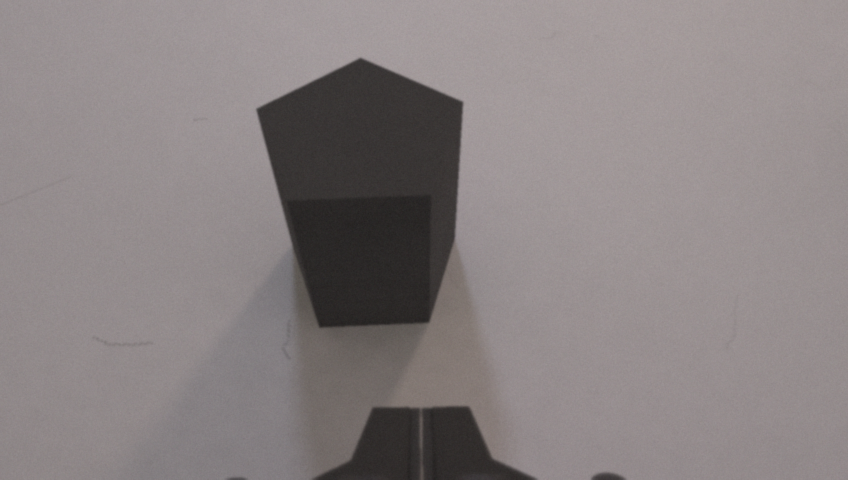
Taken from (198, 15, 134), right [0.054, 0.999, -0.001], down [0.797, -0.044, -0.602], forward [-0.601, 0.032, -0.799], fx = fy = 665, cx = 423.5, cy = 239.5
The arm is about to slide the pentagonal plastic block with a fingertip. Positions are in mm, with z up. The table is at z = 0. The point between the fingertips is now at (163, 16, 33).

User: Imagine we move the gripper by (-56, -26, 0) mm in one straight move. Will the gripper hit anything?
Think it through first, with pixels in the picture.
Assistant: Path of the gripper's tip: (421, 450) to (276, 183)
Height above the table: 33 mm to 33 mm
After 42 mm, a finger hits the pentagonal plastic block at (292, 219).
Answer: Yes.

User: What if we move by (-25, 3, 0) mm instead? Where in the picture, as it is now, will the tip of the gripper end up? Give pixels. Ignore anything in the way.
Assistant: (432, 311)

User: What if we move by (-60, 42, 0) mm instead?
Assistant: (605, 157)
